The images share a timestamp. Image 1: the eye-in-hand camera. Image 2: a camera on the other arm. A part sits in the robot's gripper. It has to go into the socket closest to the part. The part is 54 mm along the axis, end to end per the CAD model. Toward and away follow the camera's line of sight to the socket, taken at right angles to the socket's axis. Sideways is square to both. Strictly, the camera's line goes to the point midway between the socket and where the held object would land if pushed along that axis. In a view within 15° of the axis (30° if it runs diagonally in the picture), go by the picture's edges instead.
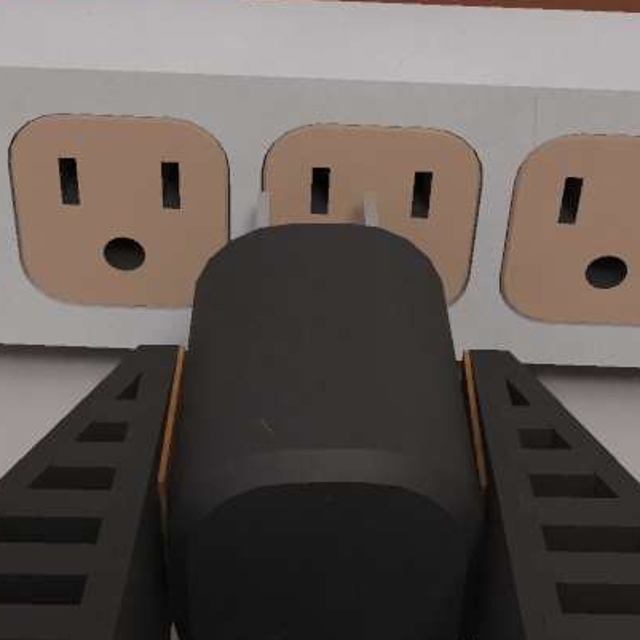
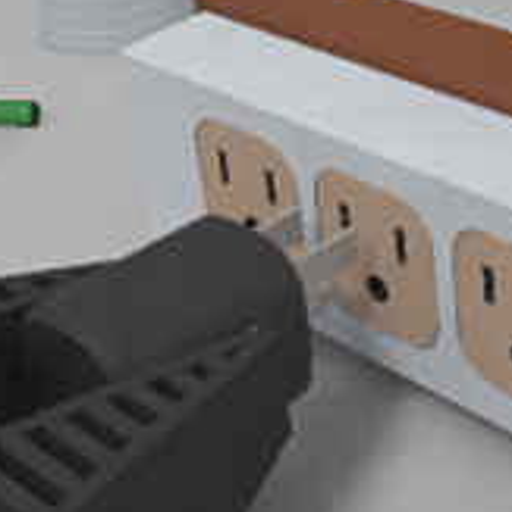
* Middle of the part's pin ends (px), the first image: (315, 246)
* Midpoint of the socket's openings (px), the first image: (368, 226)
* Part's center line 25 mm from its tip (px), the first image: (319, 377)
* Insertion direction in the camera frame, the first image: [0.02, -0.56, 0.83]
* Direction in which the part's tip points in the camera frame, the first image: [-0.01, -0.54, 0.84]
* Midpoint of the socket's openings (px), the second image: (375, 259)
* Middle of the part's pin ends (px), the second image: (330, 259)
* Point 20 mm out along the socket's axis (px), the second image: (287, 313)
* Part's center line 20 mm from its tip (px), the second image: (244, 310)
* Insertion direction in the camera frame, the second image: [0.75, -0.41, 0.52]
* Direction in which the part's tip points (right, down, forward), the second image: [0.73, -0.39, 0.56]
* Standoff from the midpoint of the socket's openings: 4 mm
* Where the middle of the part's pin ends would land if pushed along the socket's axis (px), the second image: (347, 249)
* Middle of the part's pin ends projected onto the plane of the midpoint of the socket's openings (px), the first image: (316, 227)
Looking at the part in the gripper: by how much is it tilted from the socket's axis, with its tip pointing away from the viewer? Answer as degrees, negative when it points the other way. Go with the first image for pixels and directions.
+2
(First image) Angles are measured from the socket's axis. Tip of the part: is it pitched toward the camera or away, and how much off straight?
Away, 2°
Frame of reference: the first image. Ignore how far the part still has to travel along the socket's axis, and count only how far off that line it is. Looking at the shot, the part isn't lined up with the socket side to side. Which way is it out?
Left
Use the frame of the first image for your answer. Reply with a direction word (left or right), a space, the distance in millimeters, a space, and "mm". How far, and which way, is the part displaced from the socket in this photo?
left 7 mm
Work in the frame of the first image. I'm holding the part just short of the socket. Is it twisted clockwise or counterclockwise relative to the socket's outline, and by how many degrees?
Counterclockwise, 2 degrees.
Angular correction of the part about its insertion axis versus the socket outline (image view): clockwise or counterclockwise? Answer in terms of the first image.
clockwise
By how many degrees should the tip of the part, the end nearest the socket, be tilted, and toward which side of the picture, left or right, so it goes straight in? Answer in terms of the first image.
2° to the right
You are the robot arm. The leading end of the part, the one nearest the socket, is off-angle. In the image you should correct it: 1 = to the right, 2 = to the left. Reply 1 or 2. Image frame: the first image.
1
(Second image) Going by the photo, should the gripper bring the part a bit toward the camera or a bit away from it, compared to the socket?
A bit toward the camera, 5 mm.
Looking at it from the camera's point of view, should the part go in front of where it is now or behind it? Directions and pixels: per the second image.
front
